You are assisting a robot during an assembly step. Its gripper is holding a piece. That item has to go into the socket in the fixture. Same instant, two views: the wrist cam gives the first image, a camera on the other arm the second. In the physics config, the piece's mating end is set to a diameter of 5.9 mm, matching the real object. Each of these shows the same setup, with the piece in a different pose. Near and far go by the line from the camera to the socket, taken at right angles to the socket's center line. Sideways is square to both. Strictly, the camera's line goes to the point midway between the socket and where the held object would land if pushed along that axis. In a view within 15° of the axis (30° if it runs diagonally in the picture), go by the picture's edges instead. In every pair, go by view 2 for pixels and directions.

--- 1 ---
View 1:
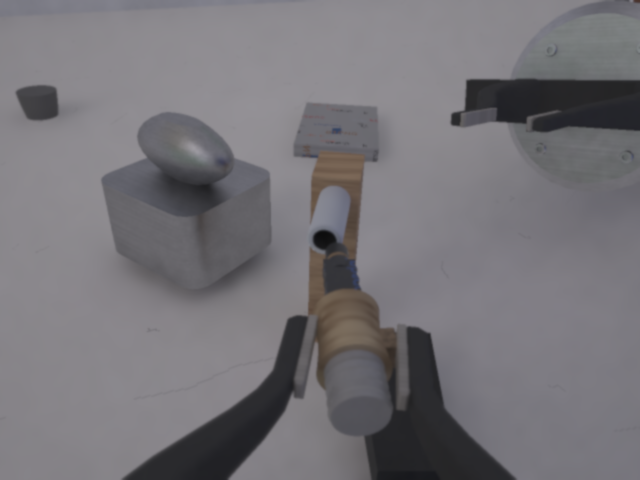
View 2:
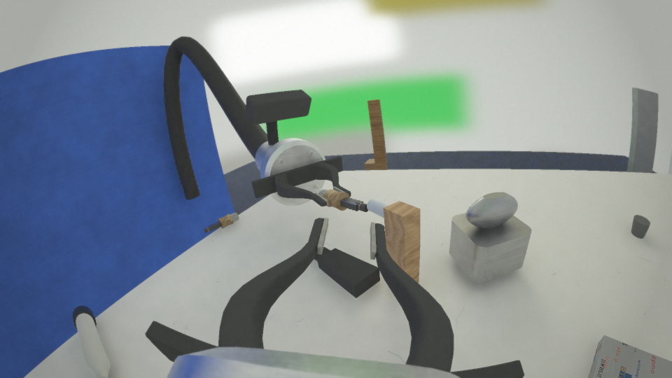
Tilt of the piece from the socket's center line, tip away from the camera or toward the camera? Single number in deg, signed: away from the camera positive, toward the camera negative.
+8.6
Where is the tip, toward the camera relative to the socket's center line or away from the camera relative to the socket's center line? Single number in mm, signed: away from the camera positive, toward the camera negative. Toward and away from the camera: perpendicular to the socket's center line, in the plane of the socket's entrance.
-1.3
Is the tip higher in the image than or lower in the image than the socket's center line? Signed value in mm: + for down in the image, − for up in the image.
+3.7
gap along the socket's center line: 1.6 mm

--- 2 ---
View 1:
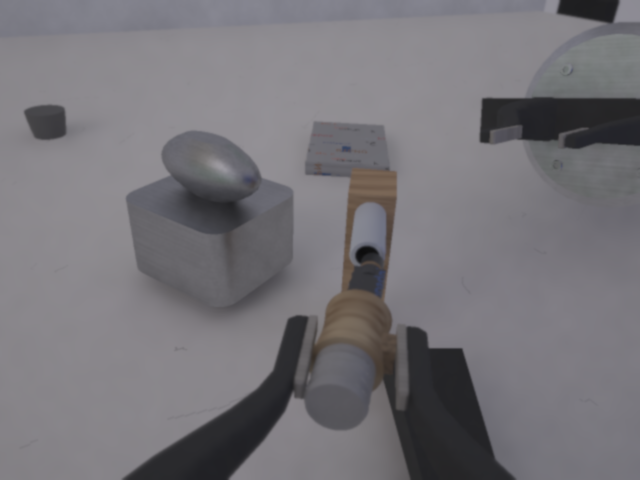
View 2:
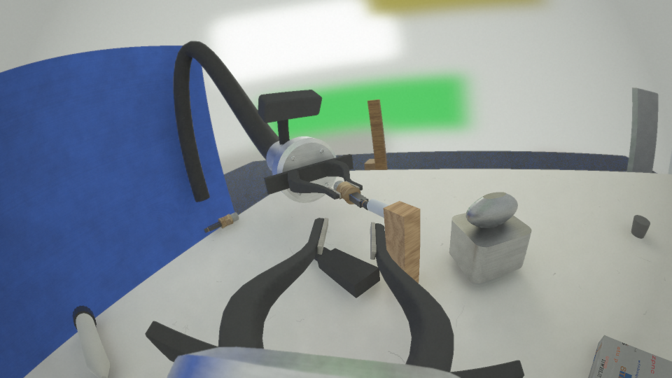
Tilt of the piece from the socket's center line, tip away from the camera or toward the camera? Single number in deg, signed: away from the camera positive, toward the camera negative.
-3.0
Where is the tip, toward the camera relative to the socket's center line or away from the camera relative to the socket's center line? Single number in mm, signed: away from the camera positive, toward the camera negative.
-0.5
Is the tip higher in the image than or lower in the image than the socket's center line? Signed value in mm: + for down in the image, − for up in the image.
+2.0
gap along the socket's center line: 0.9 mm
